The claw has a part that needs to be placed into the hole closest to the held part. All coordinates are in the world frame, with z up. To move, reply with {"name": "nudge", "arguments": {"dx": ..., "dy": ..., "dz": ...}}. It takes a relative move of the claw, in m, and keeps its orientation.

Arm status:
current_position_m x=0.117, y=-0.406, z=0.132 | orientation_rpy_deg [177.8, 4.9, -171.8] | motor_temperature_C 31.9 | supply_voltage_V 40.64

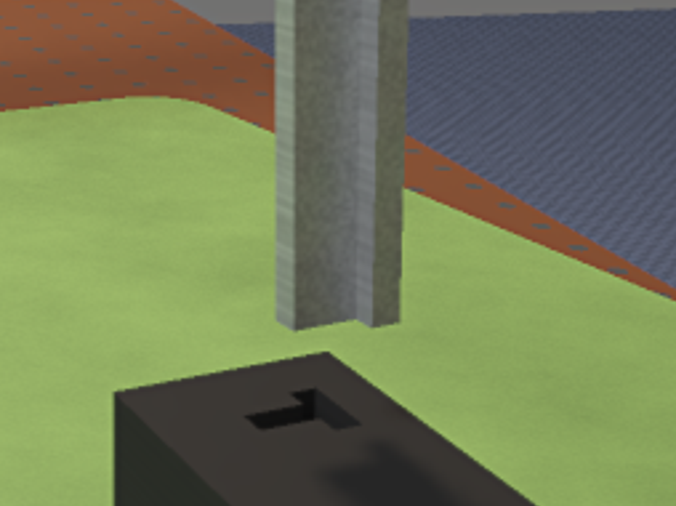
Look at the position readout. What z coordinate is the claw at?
0.132 m
